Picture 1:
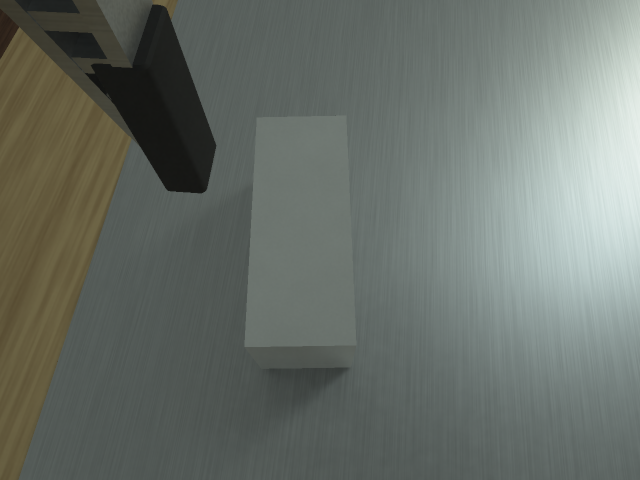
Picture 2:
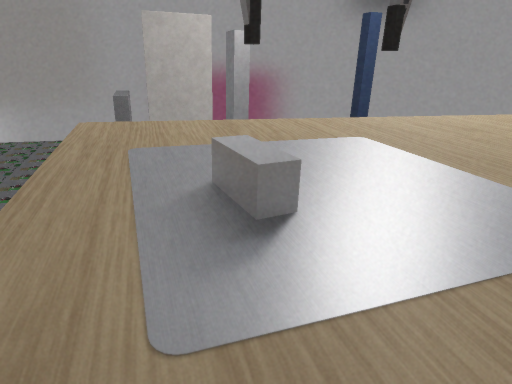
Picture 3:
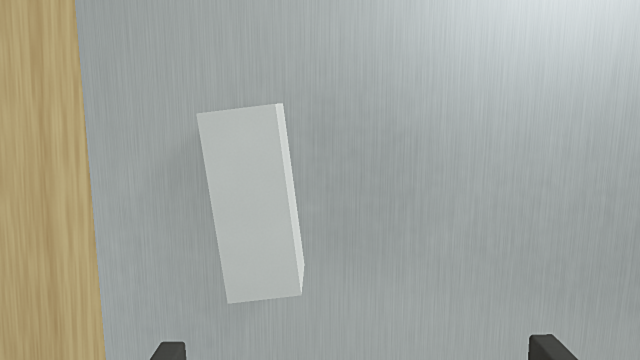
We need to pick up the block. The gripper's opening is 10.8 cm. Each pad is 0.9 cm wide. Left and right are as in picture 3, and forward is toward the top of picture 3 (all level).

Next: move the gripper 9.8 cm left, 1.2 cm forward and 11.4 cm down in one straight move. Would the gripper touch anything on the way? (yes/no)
yes

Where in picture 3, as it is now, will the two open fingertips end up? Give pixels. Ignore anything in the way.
(69, 224) and (261, 220)

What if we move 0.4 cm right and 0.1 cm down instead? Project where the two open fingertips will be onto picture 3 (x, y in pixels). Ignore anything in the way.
(200, 355) and (538, 349)

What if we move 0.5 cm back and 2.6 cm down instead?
(207, 331) and (495, 325)
